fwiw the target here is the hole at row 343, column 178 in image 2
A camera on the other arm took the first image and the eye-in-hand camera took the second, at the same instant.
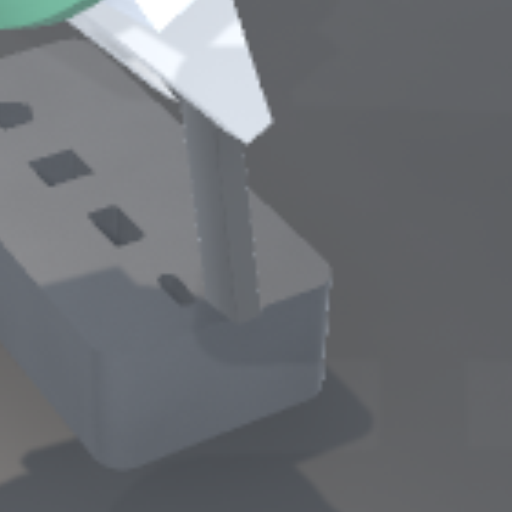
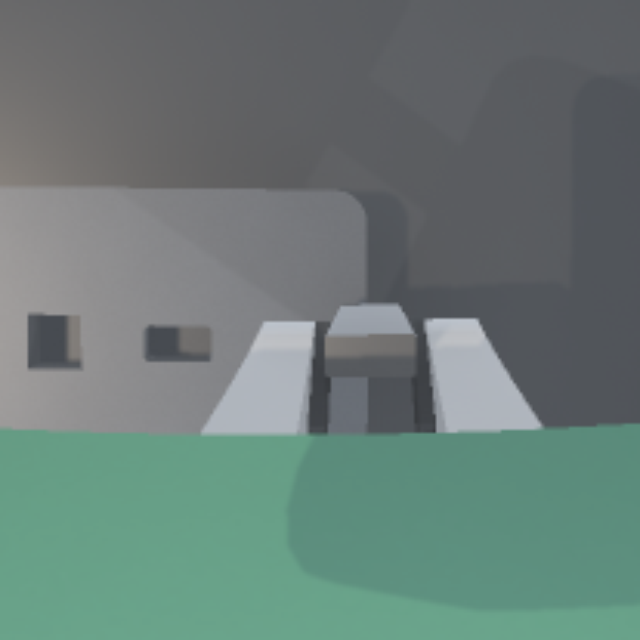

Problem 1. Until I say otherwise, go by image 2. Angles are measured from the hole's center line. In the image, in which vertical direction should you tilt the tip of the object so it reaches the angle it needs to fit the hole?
Down
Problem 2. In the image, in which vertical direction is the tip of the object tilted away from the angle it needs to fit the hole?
Up
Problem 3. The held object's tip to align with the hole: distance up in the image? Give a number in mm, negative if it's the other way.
-4
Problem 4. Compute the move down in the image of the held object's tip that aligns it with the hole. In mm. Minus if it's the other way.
4
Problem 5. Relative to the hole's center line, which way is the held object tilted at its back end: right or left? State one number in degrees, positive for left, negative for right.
10.0
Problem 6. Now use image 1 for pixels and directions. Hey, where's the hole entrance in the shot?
[116, 225]
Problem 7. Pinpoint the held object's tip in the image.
[233, 307]
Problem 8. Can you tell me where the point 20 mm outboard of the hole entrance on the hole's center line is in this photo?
[114, 133]
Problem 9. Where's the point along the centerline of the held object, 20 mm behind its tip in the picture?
[221, 204]
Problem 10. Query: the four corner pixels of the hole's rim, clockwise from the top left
[85, 214], [115, 204], [147, 237], [116, 247]
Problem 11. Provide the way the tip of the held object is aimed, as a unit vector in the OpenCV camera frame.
[0.10, 0.71, 0.70]
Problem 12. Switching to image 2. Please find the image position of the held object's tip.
[370, 319]
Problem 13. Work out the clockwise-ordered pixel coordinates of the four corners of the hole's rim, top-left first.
[143, 325], [212, 325], [212, 362], [144, 361]
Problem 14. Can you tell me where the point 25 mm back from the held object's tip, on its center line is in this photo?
[370, 331]
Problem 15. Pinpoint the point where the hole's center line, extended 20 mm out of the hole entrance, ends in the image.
[174, 352]
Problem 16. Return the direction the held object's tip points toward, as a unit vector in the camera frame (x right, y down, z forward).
[0.04, 0.05, 1.00]
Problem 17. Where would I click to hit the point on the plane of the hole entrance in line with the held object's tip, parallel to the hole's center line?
[367, 318]
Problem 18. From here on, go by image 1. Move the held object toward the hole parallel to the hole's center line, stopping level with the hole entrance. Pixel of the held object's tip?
[233, 318]
